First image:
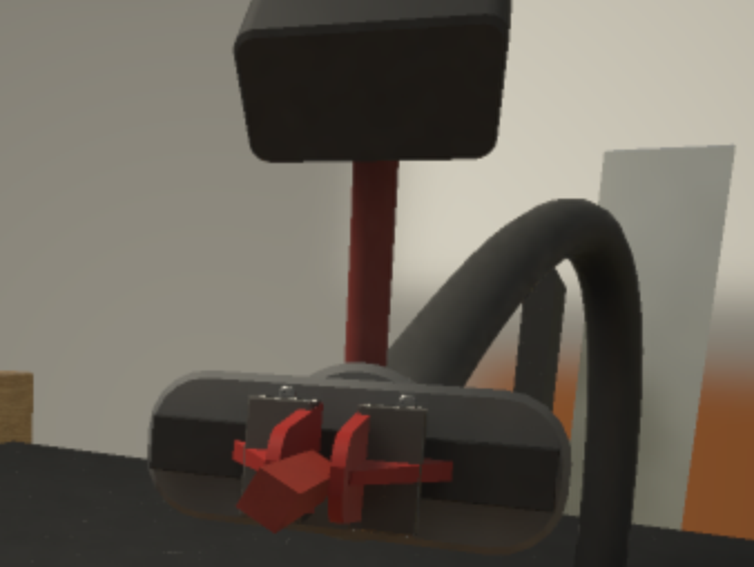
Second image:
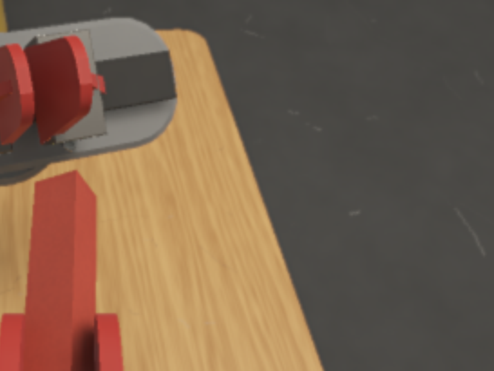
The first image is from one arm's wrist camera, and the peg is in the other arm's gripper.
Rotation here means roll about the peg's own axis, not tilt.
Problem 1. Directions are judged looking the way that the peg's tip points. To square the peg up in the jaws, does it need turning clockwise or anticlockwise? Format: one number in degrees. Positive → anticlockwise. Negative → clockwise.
-27
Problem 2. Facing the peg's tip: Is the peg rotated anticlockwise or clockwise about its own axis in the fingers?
clockwise
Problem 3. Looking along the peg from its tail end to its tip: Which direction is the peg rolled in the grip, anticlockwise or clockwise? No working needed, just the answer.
anticlockwise
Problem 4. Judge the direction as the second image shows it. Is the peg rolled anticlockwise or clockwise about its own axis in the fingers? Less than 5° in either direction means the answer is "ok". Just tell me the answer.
anticlockwise
